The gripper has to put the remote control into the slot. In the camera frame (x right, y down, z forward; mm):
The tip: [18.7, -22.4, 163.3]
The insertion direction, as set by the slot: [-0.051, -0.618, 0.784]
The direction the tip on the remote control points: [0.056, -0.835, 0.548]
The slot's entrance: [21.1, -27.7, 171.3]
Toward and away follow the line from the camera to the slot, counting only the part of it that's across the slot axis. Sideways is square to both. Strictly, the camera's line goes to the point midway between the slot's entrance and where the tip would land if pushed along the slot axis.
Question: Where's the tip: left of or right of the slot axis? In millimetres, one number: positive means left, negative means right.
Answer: 2.5

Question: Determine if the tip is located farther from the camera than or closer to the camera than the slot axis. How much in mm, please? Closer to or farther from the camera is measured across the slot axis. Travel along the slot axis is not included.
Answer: closer, 1.6 mm

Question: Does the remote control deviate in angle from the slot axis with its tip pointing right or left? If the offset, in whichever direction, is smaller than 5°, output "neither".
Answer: right

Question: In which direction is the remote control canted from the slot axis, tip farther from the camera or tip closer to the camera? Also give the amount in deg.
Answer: closer, 15.9°
